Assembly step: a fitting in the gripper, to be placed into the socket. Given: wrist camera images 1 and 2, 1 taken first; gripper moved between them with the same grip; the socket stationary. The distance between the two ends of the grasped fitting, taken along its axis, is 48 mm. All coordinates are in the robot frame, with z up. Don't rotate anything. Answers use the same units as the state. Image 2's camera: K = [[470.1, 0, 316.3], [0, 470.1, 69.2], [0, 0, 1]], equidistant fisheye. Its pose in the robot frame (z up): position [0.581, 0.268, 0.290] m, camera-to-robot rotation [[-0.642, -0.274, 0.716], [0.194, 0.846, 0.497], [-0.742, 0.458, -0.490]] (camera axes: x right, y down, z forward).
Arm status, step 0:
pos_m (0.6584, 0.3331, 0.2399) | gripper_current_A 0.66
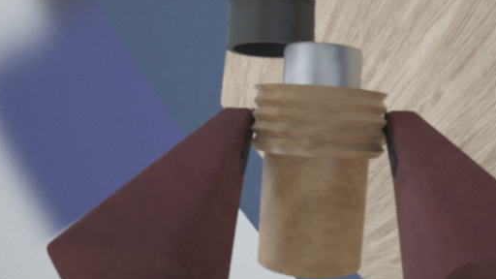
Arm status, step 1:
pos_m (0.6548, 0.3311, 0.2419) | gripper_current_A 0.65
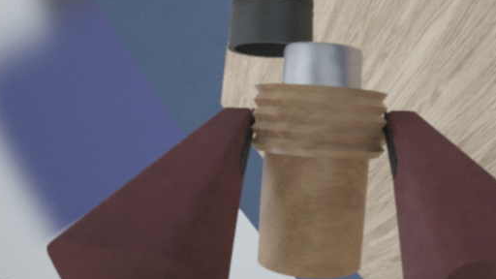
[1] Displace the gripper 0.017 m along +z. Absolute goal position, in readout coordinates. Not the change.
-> (0.6548, 0.3311, 0.2589)
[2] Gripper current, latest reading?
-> 0.65 A
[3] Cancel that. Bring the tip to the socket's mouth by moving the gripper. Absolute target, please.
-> (0.6728, 0.3348, 0.2454)
